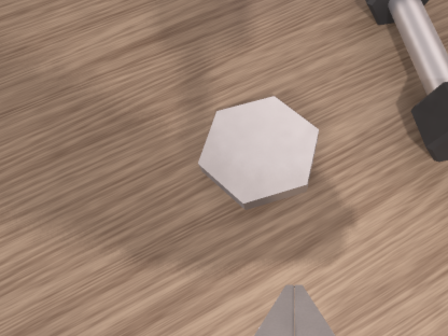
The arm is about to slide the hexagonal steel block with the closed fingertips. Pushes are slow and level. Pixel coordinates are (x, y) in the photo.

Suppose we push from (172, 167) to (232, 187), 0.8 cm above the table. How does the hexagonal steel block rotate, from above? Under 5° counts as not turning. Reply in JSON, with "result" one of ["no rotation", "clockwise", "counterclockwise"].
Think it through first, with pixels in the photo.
In the photo, it goes mostly right.
The center of mass is at (260, 150).
The push's line passes below the center of mass.
Pushing right, below the center of mass, turns it counterclockwise.
Answer: {"result": "counterclockwise"}
